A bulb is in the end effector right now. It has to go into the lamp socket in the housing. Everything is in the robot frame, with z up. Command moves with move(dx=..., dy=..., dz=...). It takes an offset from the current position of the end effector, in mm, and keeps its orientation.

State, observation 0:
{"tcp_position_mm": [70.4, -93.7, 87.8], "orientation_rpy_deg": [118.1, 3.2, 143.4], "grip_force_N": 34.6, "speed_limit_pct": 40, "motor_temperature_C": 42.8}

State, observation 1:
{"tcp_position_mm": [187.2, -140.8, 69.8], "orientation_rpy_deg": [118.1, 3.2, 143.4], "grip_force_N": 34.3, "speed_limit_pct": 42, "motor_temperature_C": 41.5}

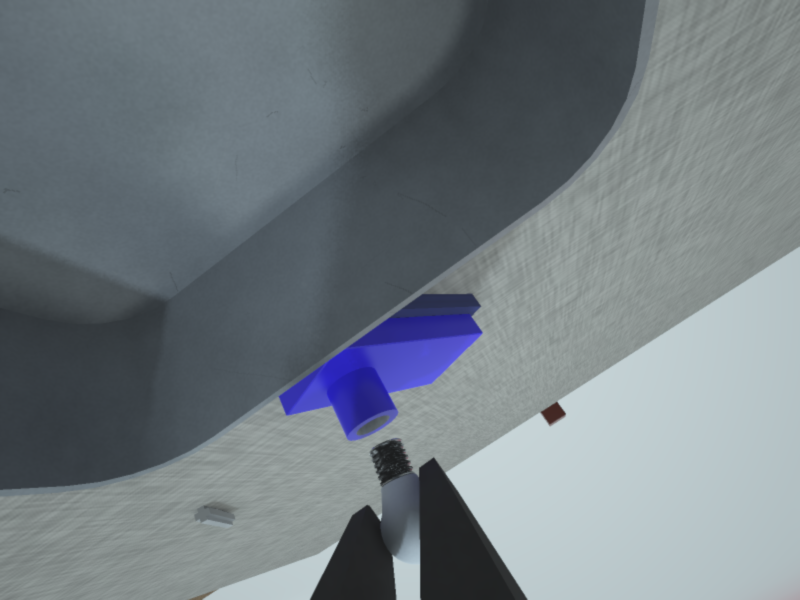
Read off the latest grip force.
34.3 N
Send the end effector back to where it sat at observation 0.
move(dx=-116.8, dy=47.1, dz=18.0)
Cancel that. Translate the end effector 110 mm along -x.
move(dx=-110.0, dy=0.0, dz=0.0)
